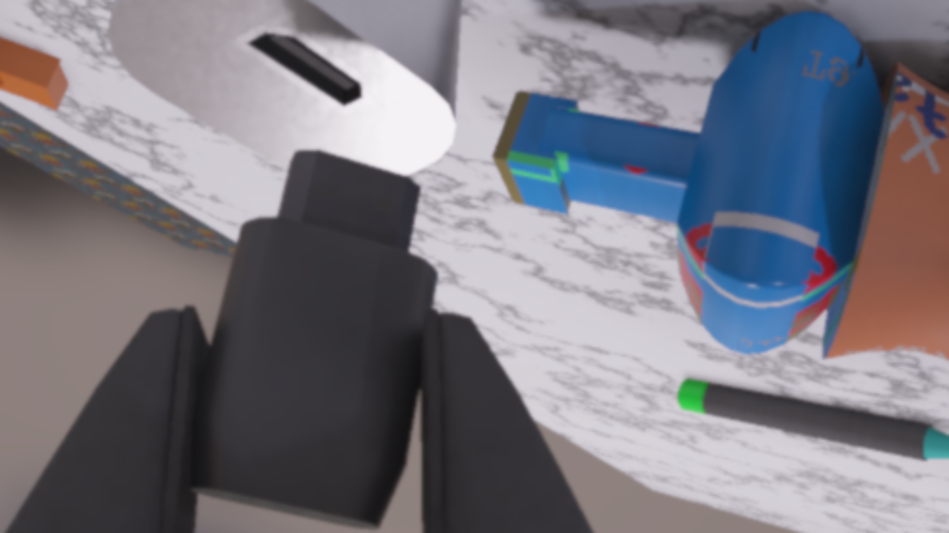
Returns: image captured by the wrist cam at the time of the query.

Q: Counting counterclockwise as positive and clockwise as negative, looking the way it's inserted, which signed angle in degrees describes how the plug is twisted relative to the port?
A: 30°
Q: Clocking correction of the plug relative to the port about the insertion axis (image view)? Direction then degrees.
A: CW 30 deg
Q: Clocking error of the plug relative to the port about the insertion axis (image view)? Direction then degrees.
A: CCW 30 deg
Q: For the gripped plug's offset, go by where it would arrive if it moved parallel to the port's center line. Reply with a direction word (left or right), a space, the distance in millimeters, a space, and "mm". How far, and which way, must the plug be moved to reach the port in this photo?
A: left 6.1 mm
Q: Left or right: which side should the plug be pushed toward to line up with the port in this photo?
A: left
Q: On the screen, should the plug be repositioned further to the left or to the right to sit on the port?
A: It should be repositioned further to the left.
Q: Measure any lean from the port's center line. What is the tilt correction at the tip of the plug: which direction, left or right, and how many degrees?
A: Left, 5°
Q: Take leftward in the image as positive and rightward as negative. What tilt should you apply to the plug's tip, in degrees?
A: 5°
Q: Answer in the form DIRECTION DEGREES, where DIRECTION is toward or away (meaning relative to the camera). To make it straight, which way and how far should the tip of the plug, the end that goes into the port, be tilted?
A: away 5
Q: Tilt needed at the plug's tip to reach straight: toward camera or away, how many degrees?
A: Away, 5°
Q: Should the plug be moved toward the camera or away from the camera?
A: toward the camera
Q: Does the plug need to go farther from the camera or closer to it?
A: Closer to the camera, by 4.2 mm.
